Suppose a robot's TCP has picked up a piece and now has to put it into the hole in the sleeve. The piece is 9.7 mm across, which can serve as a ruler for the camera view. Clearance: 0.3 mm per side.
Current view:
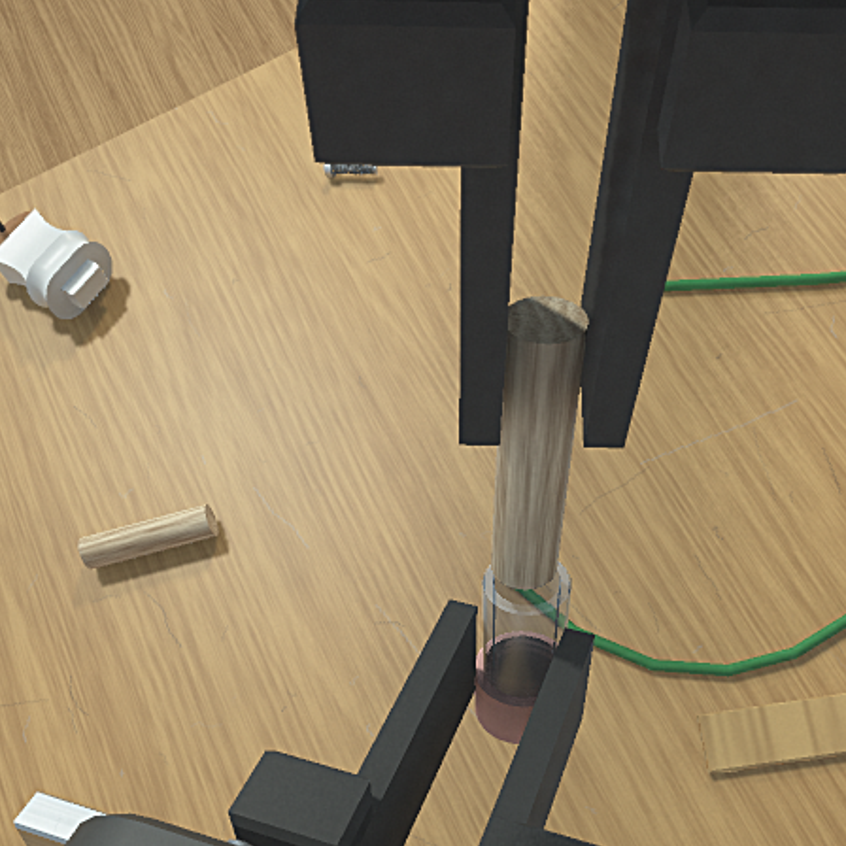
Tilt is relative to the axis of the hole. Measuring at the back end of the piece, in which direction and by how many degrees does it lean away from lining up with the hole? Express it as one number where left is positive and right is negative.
-2°
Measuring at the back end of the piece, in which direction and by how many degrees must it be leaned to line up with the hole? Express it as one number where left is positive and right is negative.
+2°
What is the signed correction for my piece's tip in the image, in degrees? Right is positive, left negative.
2°
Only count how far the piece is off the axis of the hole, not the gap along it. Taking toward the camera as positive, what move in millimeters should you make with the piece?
-2.4 mm
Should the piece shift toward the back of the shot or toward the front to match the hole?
Toward the back
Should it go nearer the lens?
No
